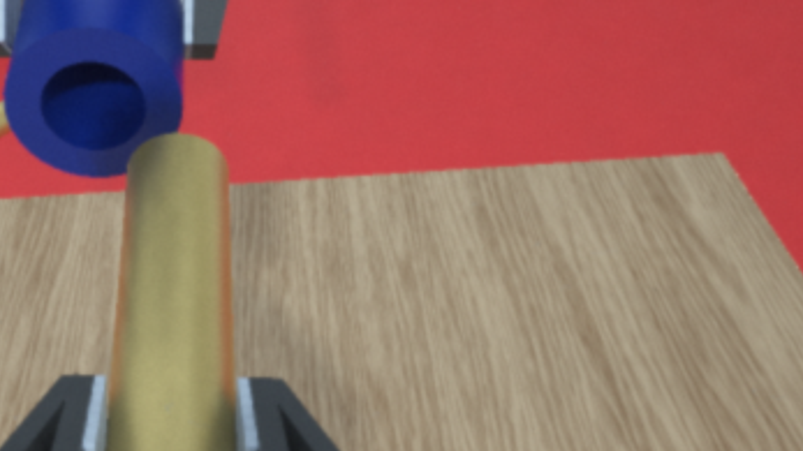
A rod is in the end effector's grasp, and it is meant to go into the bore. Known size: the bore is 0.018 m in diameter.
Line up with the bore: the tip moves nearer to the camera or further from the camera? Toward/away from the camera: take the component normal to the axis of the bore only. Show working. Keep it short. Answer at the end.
Tip at [177, 169], bore at [93, 107]
Gap along the axis ≈ 9.0 mm
Pushed straight in, it lands at [178, 136]
Its miss has a component of 22.8 px further from the camera
Scale that way ≈ 4.82 px/mm
Offset = 22.8 / 4.82 = 4.7 mm
=> Nearer

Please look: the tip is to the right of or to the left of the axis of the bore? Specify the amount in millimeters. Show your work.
Tip at [177, 169], bore at [93, 107]
Gap along the axis ≈ 9.0 mm
Pushed straight in, it lands at [178, 136]
Its miss has a component of 86.6 px to the right
Scale that way ≈ 5.87 px/mm
Offset = 86.6 / 5.87 = 14.8 mm
=> Right, 14.8 mm

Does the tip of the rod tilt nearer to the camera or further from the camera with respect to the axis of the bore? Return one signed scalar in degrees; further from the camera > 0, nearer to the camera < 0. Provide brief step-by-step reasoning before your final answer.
If it were straight, the rod would be seen about 39° from end-on
It's seen about 40° from end-on
Its back end leans 40 - 39 = 1° further from the camera, so its tip points nearer to the camera
=> -1
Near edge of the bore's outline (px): [94, 61]
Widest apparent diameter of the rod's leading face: 86 px
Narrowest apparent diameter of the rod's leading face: 66 px
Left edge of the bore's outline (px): [40, 103]
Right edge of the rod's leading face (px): [220, 172]
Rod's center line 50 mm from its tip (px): [171, 415]
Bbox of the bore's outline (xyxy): [40, 61, 146, 150]
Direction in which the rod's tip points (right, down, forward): [0.03, -0.73, 0.68]
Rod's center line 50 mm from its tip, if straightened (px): [174, 410]
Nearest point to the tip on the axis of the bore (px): [89, 140]
